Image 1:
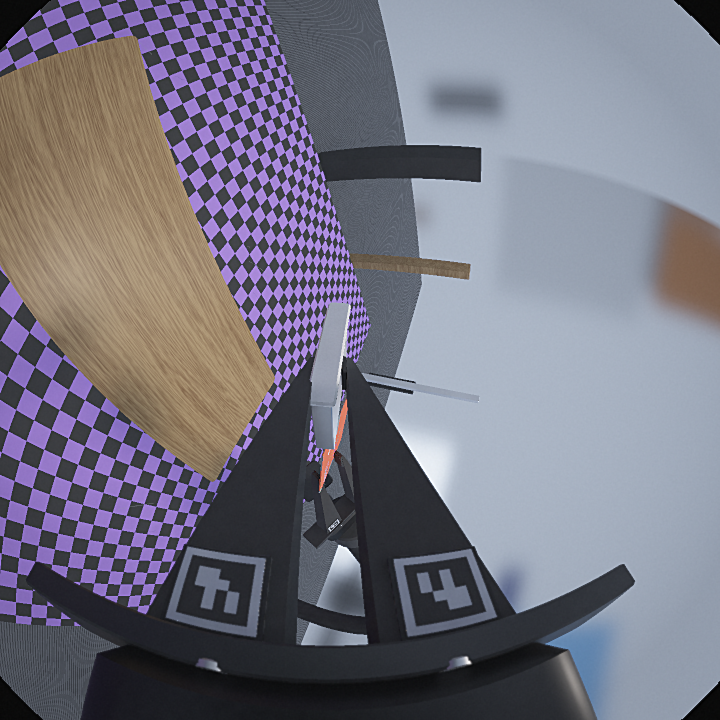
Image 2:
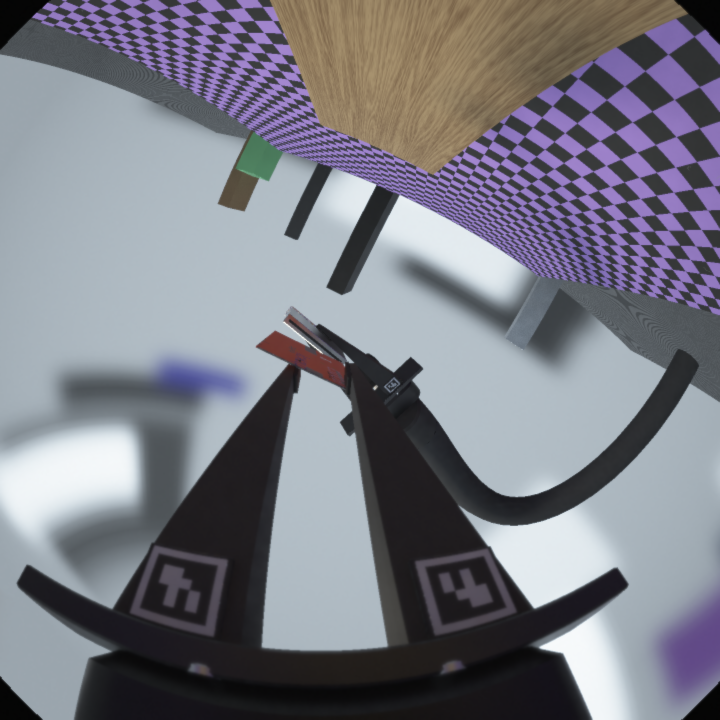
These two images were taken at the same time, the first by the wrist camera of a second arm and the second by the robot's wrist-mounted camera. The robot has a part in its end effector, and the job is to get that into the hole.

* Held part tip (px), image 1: (338, 417)
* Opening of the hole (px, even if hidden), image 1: (332, 397)
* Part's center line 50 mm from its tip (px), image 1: (332, 449)
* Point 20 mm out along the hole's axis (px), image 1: (333, 418)
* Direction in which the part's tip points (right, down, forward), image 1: [0.15, -0.63, -0.76]
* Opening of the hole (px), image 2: (315, 341)
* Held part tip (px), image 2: (308, 347)
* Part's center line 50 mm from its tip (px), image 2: (310, 359)
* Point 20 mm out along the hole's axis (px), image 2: (316, 348)
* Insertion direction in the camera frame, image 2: [-0.18, -0.31, 0.93]
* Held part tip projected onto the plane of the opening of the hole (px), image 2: (308, 338)
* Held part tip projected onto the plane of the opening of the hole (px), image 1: (337, 389)

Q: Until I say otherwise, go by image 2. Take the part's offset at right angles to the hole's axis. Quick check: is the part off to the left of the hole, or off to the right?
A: It's off to the left.

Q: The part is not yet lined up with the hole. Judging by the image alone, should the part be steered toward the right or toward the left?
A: Toward the right

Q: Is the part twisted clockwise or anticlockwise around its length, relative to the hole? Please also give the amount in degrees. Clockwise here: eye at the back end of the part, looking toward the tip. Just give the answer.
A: Anticlockwise, 13 deg

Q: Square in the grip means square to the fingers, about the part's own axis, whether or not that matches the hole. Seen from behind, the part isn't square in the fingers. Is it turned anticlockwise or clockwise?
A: clockwise

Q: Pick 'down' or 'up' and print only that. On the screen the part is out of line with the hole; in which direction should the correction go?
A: down

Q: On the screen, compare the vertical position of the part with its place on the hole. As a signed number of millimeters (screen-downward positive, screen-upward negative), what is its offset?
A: -2.5 mm

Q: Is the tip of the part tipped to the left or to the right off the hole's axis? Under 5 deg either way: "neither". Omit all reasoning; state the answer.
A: neither

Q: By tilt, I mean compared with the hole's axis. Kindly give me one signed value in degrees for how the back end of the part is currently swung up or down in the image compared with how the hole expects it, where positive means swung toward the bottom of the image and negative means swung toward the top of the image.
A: -7°

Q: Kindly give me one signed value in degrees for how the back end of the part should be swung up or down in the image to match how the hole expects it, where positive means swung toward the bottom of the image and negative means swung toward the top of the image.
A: +7°
